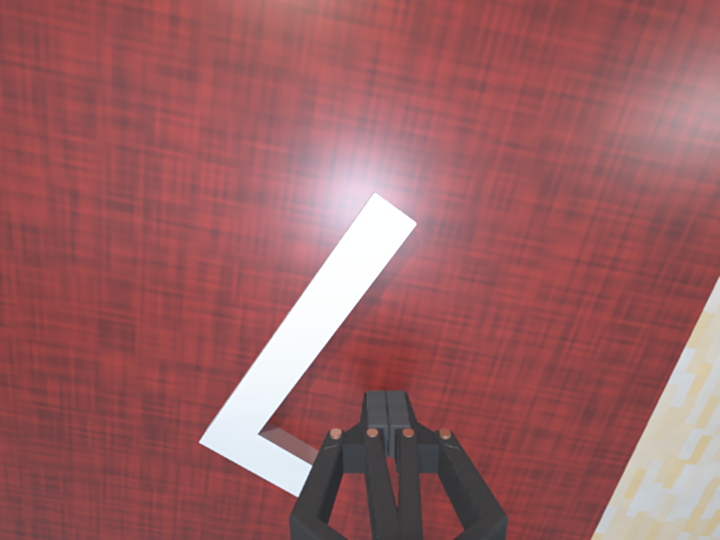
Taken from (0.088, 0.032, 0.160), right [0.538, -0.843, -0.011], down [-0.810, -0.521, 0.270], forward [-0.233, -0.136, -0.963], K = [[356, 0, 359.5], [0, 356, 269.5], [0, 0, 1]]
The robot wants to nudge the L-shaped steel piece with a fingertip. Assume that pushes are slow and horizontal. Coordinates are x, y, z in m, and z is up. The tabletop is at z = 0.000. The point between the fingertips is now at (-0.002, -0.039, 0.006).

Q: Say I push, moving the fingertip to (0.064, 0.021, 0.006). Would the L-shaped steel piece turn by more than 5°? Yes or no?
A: Yes
